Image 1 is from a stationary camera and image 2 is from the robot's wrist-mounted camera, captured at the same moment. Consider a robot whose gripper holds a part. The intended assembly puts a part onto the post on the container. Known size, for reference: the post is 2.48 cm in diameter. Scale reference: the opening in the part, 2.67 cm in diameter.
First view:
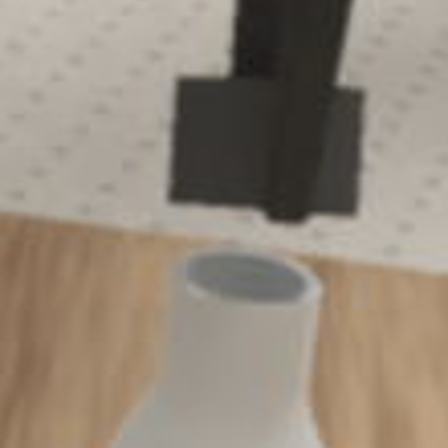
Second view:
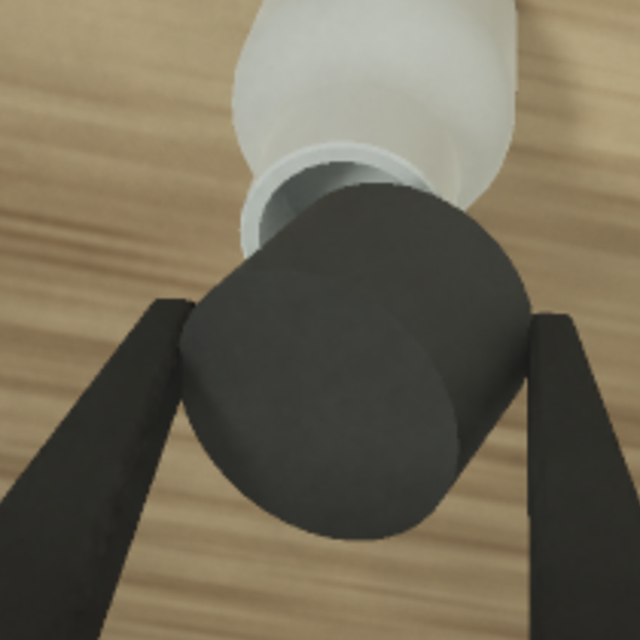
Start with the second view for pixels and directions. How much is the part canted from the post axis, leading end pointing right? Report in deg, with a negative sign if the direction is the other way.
21.1
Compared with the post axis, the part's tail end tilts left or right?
left
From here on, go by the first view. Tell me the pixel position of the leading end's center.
[262, 211]
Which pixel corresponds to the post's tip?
[246, 275]
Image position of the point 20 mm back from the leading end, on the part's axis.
[269, 86]
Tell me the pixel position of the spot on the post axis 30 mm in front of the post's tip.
[269, 103]
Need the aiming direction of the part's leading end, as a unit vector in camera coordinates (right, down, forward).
[-0.08, 0.99, -0.11]
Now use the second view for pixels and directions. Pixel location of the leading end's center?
[404, 310]
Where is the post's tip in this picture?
[346, 239]
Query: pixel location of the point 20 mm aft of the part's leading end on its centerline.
[316, 406]
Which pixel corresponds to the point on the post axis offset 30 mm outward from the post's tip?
[315, 385]
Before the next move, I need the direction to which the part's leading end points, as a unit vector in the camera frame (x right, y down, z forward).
[0.34, -0.40, 0.85]
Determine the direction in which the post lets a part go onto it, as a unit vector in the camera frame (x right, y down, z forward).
[-0.02, -0.45, 0.89]
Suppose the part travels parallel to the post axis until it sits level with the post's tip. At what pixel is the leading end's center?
[413, 245]
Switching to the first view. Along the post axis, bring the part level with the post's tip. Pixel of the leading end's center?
[250, 294]
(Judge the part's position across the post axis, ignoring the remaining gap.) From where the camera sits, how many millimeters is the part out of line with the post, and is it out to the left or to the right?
1.2 mm, to the right
